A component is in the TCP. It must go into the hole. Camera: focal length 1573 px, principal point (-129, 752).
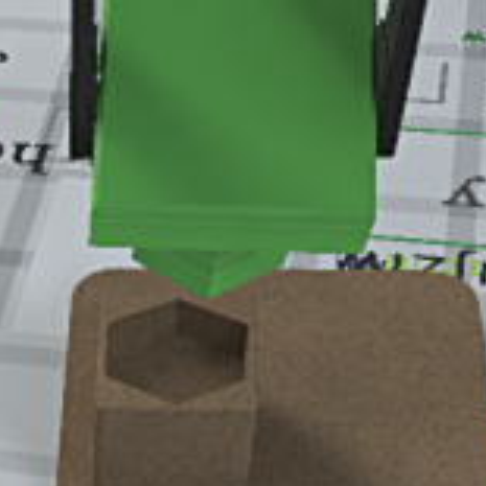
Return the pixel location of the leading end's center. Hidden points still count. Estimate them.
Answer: (208, 227)

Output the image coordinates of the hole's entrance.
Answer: (177, 350)

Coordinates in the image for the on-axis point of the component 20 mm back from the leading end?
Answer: (222, 160)

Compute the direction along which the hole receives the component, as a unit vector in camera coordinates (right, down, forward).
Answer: [0.08, 0.59, 0.80]

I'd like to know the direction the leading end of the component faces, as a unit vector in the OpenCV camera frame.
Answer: [0.08, 0.27, 0.96]

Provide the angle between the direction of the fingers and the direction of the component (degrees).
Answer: 19

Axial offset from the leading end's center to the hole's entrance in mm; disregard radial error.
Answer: 33.1 mm

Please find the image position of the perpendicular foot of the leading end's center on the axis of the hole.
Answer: (189, 211)

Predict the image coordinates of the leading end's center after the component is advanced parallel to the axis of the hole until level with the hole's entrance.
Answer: (194, 366)

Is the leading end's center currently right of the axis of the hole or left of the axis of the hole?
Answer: Right

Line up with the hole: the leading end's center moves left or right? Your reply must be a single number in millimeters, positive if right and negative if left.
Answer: -3.8

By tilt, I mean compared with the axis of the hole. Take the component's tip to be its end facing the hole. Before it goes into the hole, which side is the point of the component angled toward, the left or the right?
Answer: It's angled toward the left.

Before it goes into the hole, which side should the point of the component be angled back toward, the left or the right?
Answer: It should be angled back toward the right.

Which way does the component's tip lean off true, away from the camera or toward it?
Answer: Away

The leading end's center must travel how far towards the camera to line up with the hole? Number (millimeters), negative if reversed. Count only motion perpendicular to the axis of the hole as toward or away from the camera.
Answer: -4.9

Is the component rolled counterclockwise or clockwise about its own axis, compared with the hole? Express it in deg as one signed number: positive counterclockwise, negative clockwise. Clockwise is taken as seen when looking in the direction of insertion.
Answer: 0
